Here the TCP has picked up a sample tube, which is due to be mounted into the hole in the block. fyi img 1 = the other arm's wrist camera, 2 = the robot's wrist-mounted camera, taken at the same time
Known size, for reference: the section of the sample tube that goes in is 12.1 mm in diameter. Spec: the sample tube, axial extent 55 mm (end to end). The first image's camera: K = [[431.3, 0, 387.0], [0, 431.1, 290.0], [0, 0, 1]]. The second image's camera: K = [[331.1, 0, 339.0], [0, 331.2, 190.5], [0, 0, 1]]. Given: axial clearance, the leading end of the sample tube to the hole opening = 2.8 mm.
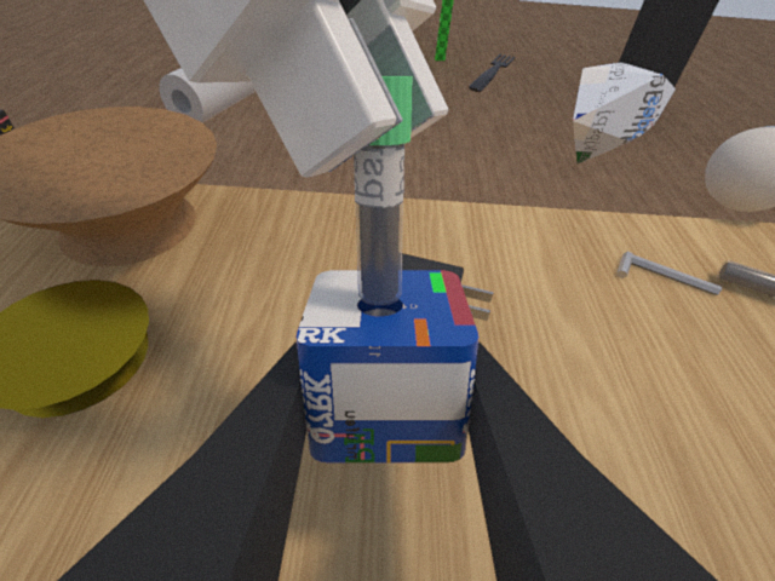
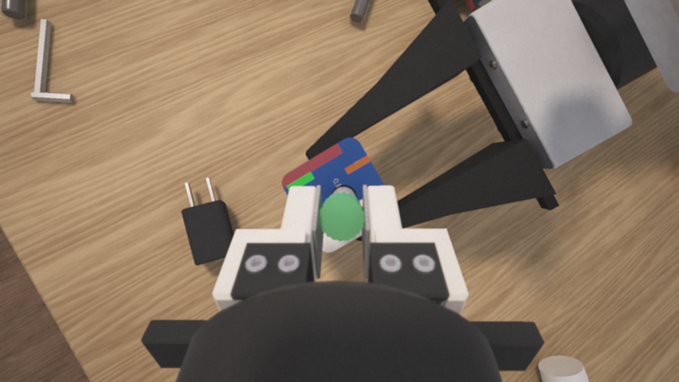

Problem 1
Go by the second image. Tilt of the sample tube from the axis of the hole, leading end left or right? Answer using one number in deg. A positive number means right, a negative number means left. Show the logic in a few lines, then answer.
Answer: Leading end at [343, 198]
50 mm back along its center line: [341, 216]
If it were straight, that would be at [341, 216]
The difference has a component of 0.1 px left
At about 2.93 px/mm, that's 0.1 / 2.93 = 0.0 mm
Its back end leans asin(0.0 / 50) = 0° that way
Final answer: 0

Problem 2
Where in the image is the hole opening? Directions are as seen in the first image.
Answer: [380, 304]

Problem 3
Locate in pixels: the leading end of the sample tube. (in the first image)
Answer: [379, 295]

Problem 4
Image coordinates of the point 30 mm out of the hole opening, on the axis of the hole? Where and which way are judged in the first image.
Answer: [379, 200]

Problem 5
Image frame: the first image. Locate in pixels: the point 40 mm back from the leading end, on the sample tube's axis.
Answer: [378, 147]

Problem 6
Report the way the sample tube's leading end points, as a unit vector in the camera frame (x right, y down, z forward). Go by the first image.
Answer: [0.00, 0.89, 0.45]

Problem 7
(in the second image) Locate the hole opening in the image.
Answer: [343, 198]

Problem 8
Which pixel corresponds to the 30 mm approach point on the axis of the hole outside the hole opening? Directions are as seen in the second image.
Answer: [343, 206]

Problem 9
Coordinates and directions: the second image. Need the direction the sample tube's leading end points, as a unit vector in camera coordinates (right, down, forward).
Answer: [0.03, -0.09, 1.00]

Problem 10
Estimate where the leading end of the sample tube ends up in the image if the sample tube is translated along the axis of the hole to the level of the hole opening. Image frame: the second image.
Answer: [343, 198]

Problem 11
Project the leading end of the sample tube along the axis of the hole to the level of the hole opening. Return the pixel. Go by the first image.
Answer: [379, 304]
